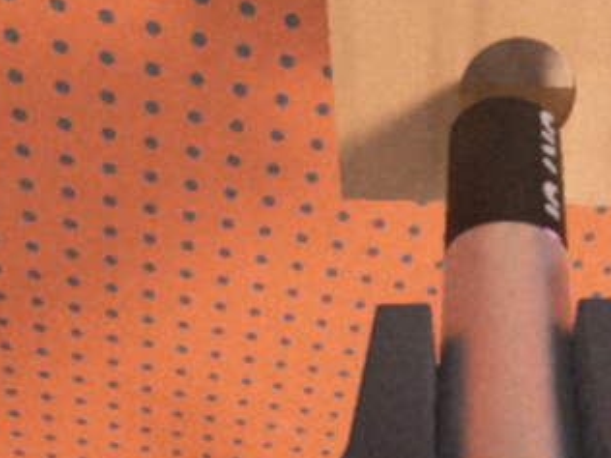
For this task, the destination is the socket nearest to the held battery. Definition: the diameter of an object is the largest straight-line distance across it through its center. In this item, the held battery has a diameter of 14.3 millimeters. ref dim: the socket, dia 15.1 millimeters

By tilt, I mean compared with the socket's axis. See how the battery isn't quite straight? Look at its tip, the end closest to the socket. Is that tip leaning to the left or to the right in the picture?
Right
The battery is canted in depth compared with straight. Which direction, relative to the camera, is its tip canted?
Toward the camera
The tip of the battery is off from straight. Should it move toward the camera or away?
away
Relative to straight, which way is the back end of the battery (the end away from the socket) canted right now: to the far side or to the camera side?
Far side
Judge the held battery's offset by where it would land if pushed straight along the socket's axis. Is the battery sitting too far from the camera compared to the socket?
Yes
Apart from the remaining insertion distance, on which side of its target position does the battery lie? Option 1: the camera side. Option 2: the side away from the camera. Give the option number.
2
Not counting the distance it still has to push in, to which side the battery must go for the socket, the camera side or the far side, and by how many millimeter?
To the camera side, 3 mm.
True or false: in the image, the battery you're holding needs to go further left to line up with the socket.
False
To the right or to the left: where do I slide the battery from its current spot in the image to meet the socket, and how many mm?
To the right, 3 mm
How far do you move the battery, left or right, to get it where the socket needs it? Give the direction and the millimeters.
3 mm right
